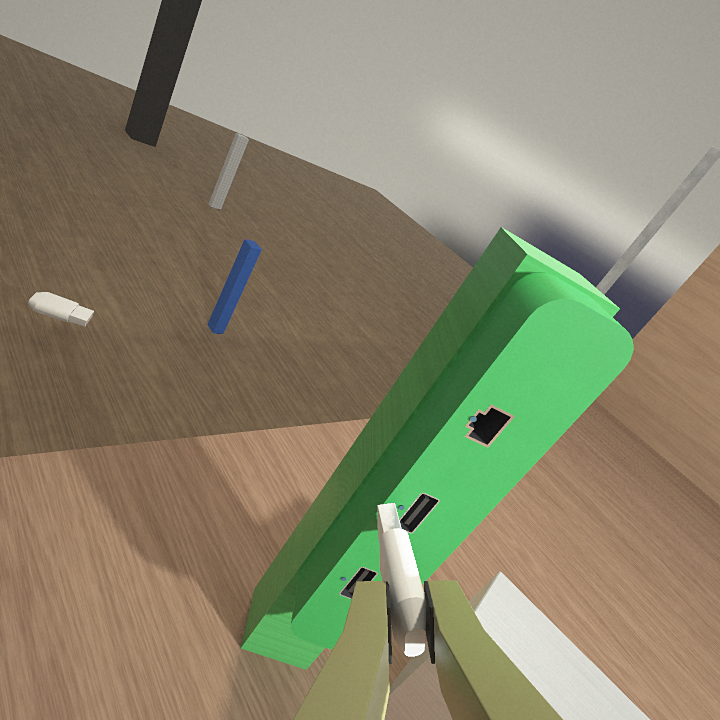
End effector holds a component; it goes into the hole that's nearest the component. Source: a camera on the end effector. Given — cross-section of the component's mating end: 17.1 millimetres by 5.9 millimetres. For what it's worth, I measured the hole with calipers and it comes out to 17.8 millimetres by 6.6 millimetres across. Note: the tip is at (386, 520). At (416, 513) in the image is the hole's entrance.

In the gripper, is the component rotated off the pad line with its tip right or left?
left
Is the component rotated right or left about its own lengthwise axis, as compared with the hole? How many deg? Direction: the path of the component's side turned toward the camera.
left, 30.9°
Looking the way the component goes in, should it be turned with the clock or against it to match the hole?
With it
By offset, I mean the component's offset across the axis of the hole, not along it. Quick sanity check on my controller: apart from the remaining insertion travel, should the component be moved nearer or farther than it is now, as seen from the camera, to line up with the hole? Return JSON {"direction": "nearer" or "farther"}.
{"direction": "farther"}
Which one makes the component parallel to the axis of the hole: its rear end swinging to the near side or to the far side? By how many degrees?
near side, 5.8°
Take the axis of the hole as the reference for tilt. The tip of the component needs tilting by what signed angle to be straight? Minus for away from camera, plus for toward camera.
-5.8°
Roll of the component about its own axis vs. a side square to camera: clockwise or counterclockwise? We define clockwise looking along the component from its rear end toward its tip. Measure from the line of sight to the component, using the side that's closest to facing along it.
clockwise
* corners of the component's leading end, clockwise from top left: (377, 504), (394, 502), (394, 534), (377, 537)
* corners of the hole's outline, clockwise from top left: (422, 493), (439, 500), (411, 532), (395, 526)
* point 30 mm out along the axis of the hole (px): (425, 590)
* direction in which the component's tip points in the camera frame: [-0.15, -0.55, 0.83]
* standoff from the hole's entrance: 4.2 mm
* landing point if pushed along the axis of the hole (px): (385, 510)
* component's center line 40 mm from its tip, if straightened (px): (390, 634)
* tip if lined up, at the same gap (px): (417, 522)
